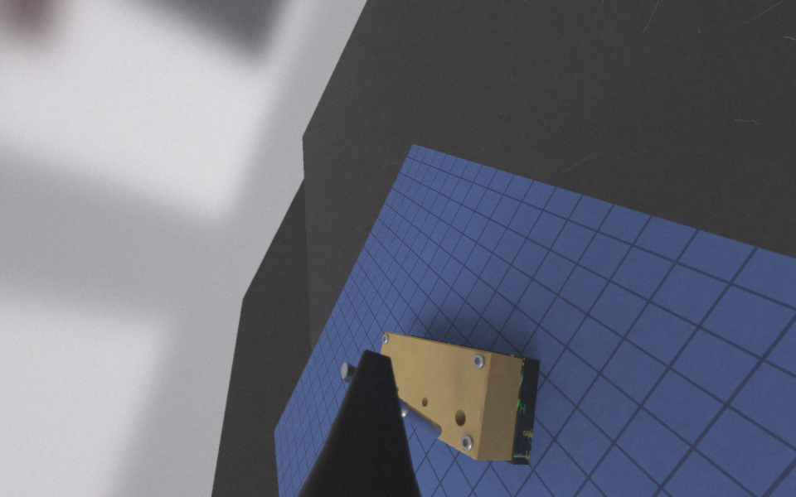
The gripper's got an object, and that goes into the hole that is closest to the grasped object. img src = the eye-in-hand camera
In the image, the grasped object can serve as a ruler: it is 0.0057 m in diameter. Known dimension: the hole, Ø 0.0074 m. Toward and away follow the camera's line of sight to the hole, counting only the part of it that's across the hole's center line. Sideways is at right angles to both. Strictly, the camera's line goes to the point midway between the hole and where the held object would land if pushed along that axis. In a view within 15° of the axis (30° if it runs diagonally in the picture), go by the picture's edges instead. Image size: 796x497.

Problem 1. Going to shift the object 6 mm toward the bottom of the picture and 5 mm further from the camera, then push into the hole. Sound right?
Not yet. That move goes the wrong way. Tilt the object's back end 15 deg toward the bottom of the picture and 21 deg further from the camera, pivoting on its leading end. Move the object 6 mm toward the top of the picture and 5 mm further from the camera. Then push it straight in.

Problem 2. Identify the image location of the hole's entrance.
(460, 417)

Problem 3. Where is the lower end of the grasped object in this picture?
(436, 431)

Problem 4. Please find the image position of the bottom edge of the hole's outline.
(460, 426)

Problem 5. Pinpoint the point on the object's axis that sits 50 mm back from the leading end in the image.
(373, 389)

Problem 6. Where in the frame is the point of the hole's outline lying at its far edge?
(455, 417)

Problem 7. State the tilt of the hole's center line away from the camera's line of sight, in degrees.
46 deg

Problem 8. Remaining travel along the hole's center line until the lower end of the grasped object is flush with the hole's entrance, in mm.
19 mm

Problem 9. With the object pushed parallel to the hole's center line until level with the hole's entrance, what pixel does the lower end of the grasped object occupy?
(467, 433)

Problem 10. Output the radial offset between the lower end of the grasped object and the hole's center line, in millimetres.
8 mm
